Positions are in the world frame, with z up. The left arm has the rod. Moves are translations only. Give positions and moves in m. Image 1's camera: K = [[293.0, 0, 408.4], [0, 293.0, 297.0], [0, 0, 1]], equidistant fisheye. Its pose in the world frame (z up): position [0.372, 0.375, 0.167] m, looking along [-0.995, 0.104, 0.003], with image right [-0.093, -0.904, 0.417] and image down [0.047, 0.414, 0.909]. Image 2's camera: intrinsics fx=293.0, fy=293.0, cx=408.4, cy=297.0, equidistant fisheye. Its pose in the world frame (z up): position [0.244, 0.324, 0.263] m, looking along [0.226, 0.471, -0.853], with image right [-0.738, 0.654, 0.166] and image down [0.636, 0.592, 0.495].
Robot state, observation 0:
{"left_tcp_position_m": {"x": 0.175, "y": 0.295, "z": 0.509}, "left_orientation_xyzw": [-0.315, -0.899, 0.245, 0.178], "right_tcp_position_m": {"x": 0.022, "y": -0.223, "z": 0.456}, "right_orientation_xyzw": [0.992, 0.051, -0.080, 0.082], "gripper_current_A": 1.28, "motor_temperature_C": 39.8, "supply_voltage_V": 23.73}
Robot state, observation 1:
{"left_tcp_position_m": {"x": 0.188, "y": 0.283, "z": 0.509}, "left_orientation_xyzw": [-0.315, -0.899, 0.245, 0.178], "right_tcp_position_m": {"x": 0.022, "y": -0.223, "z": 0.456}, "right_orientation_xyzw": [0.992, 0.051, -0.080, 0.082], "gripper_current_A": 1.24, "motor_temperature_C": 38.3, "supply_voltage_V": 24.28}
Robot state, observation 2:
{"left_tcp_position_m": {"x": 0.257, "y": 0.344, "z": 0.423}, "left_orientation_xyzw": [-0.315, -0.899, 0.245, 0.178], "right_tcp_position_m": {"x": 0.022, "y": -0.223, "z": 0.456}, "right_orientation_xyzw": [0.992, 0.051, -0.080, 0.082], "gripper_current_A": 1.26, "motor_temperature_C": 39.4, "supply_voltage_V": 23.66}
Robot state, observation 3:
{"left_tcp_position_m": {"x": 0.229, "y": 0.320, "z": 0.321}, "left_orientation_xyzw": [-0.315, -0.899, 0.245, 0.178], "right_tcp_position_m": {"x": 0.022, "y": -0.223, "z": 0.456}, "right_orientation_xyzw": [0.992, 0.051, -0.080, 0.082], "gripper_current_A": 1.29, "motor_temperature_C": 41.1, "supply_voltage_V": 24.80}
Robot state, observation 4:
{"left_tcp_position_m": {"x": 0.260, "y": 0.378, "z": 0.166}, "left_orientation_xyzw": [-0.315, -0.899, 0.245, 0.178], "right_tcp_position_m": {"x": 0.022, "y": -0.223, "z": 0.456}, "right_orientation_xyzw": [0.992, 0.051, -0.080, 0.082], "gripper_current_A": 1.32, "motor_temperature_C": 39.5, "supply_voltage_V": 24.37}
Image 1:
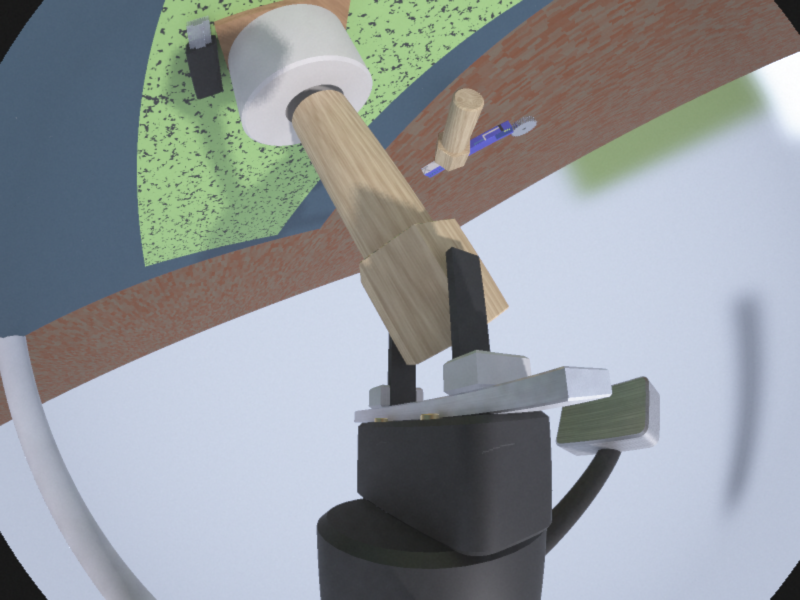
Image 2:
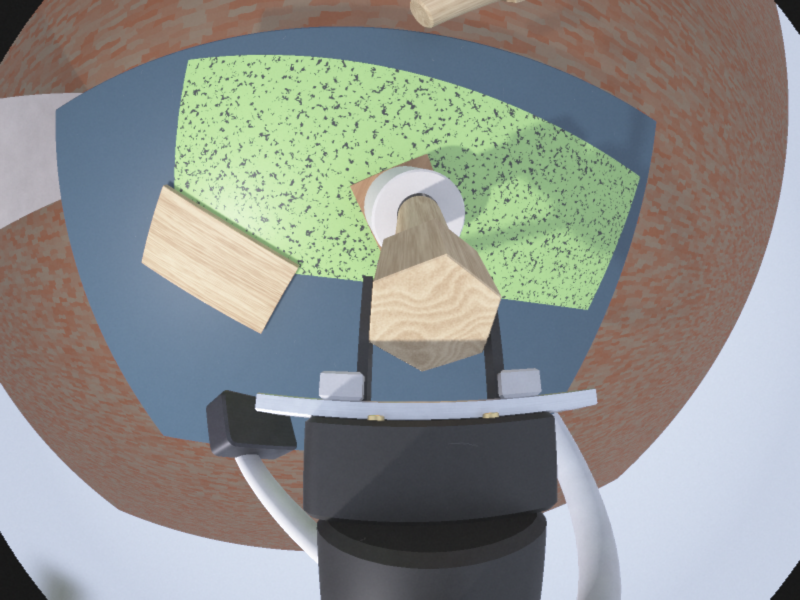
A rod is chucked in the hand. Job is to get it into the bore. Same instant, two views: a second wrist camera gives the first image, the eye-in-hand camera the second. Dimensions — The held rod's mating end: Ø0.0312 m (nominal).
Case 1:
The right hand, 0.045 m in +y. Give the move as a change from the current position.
{"x": 0.000, "y": 0.045, "z": 0.000}
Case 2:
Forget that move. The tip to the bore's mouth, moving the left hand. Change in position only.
{"x": 0.000, "y": 0.001, "z": -0.006}
